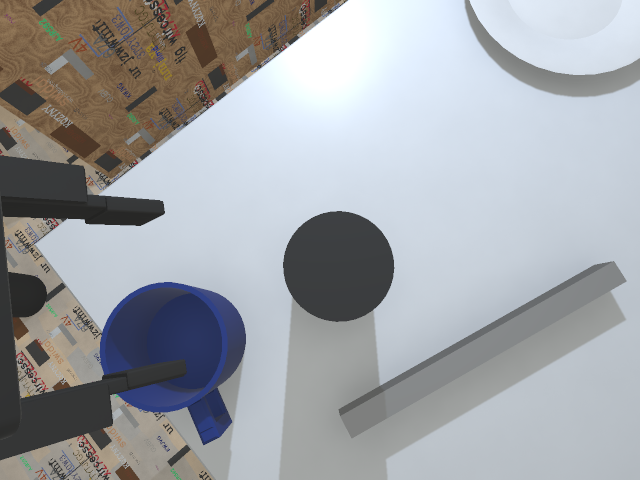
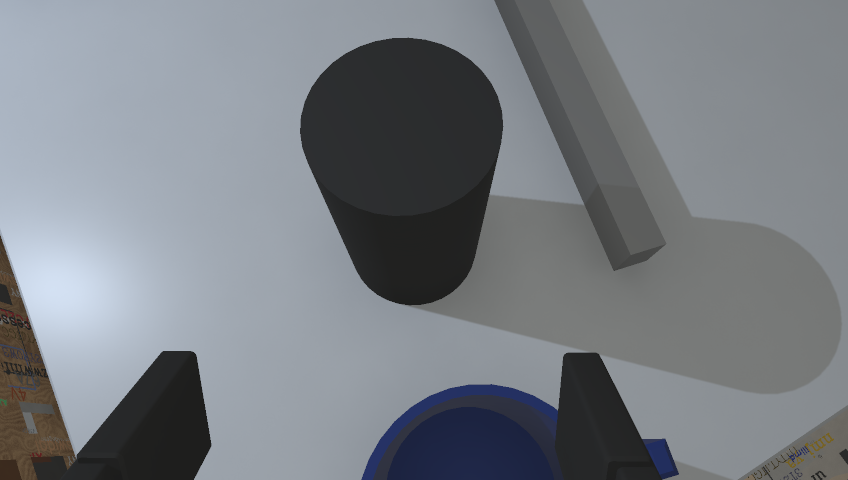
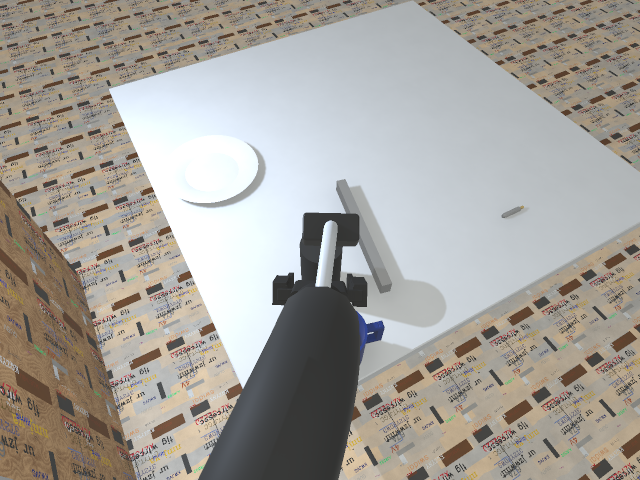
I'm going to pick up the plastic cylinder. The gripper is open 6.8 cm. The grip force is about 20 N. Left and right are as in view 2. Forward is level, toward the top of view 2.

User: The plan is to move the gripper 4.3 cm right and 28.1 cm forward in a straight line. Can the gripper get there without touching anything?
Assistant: Yes
